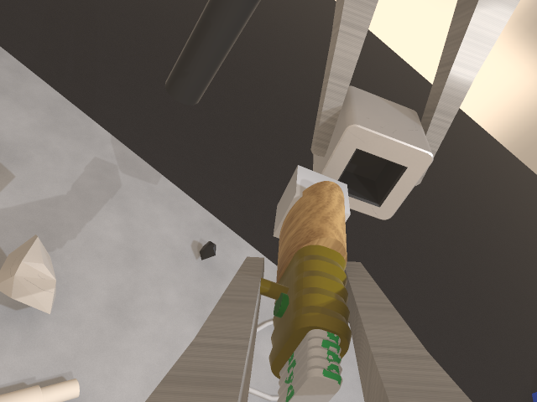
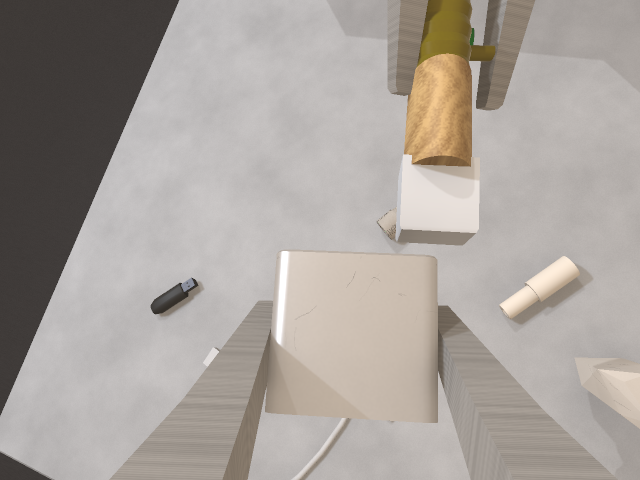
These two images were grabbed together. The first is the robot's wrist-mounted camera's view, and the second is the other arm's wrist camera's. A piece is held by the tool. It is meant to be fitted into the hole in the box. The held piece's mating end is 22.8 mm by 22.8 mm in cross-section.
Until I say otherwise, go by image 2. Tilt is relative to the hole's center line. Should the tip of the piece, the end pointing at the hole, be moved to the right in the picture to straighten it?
Yes
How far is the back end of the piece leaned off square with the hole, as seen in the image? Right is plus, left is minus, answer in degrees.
2°
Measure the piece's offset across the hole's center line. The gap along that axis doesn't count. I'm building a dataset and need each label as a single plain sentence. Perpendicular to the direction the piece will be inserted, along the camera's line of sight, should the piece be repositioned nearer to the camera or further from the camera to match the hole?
It should be repositioned nearer to the camera.
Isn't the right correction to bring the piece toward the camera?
Yes
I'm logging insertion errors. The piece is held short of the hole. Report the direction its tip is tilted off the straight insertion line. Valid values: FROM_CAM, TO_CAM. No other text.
FROM_CAM
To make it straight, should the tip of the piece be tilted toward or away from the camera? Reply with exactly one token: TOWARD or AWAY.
TOWARD
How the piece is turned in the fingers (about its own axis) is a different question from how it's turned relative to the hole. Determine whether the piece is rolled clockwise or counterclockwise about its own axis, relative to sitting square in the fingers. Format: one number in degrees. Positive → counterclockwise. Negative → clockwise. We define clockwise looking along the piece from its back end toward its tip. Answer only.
-21
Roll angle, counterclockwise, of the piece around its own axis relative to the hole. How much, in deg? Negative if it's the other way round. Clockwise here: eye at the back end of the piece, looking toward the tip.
-1
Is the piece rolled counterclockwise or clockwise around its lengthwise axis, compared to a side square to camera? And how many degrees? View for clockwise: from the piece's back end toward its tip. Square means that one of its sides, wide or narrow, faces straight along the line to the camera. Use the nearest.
counterclockwise, 7°
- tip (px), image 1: (311, 193)
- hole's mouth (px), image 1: (368, 179)
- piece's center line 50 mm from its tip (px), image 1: (309, 273)
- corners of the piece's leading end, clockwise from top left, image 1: (298, 165), (345, 183), (322, 220), (279, 203)
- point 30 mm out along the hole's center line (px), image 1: (375, 222)
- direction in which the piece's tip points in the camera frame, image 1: [0.09, -0.56, 0.82]
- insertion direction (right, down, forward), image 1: [0.09, -0.62, 0.78]
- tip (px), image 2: (433, 237)
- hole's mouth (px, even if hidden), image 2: (355, 268)
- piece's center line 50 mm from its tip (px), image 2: (438, 89)
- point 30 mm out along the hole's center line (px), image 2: (359, 173)
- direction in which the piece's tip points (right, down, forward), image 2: [-0.07, 0.98, -0.17]
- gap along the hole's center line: 12.7 mm
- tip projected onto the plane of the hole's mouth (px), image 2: (433, 277)
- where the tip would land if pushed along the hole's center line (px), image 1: (311, 177)
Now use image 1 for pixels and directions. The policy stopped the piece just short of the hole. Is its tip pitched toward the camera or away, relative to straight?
Its tip is pitched away from the camera.
